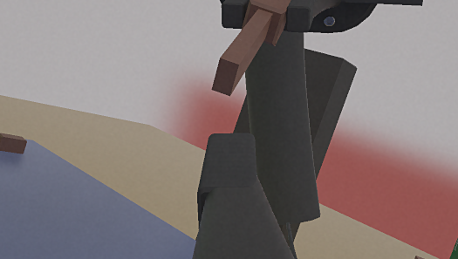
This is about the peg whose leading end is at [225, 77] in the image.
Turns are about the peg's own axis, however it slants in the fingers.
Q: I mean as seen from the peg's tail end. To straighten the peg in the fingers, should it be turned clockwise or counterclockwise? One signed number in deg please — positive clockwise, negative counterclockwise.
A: +16
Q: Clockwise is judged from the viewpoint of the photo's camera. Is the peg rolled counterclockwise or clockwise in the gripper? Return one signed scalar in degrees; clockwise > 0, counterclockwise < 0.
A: +16
